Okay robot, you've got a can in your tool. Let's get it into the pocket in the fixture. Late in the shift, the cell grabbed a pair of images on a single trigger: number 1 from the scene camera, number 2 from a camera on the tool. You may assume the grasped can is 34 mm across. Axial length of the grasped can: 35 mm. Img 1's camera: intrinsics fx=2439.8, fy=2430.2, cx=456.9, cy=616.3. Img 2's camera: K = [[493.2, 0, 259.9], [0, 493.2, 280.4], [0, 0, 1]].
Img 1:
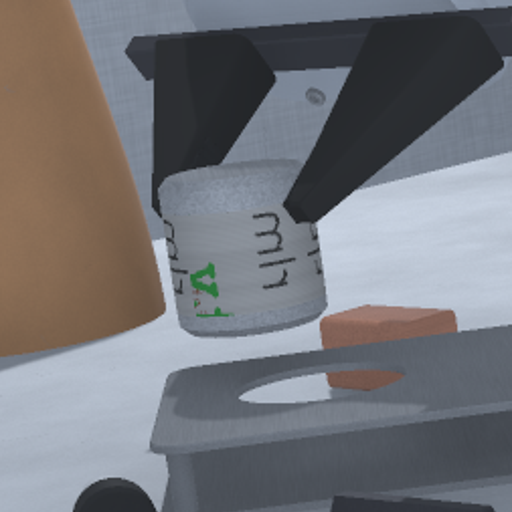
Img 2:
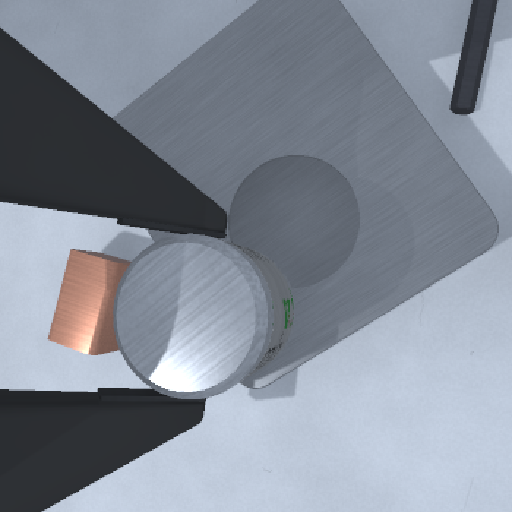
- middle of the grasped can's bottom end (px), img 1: (255, 323)
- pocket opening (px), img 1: (320, 382)
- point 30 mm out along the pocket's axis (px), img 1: (301, 246)
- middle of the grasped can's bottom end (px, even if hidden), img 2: (234, 309)
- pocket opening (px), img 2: (291, 221)
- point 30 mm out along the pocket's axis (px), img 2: (267, 203)
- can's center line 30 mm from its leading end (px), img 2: (192, 315)
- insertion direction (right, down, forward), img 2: [0.24, 0.02, 0.97]
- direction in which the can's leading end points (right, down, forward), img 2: [0.24, 0.02, 0.97]
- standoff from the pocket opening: 10 mm
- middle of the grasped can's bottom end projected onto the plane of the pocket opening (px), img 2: (245, 308)
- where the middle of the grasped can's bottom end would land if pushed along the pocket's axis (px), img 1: (261, 368)
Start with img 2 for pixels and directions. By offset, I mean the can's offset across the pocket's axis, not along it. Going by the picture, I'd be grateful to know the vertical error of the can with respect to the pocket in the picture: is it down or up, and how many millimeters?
Down, 25 mm
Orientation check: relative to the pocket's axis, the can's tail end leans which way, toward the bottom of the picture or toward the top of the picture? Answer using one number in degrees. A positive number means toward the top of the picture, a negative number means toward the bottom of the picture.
0
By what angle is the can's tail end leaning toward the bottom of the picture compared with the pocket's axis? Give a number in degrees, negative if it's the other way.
0
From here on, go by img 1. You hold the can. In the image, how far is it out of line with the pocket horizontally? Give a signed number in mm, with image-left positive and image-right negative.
+13 mm
